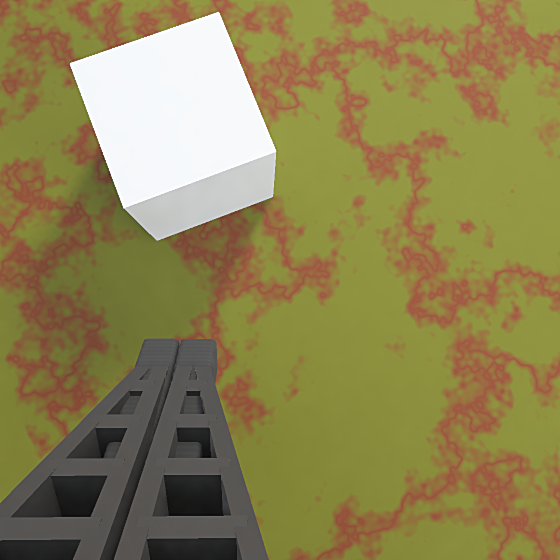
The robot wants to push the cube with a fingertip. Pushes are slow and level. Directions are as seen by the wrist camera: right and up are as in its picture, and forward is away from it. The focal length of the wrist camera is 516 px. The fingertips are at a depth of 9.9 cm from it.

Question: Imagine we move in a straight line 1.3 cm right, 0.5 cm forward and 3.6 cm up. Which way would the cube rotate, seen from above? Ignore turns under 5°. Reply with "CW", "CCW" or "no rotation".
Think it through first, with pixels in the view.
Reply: The push goes from (181, 353) to (250, 172).
In the view, it goes mostly up.
The center of mass is at (184, 138).
The push's line passes right of the center of mass.
Pushing up, right of the center of mass, turns it counterclockwise.
Answer: CCW

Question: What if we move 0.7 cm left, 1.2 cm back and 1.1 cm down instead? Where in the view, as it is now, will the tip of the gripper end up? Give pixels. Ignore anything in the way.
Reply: (123, 431)
